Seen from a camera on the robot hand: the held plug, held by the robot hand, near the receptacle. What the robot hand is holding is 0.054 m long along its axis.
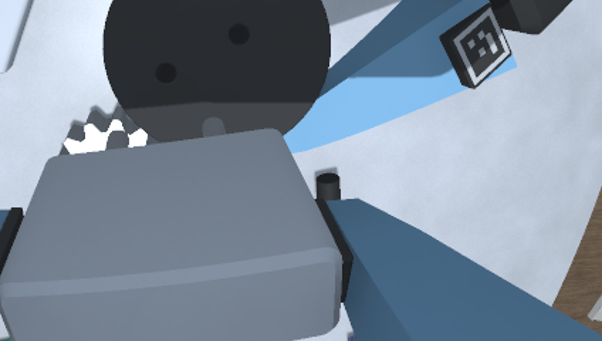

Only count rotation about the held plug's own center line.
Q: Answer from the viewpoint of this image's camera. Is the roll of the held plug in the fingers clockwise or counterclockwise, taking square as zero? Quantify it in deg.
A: 6.4 degrees counterclockwise
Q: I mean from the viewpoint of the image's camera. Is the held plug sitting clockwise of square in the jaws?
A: No
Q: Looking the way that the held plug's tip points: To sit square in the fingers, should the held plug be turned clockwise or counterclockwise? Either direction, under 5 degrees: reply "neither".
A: Clockwise
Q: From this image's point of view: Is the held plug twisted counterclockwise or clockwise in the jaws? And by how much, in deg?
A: 6.4 degrees counterclockwise
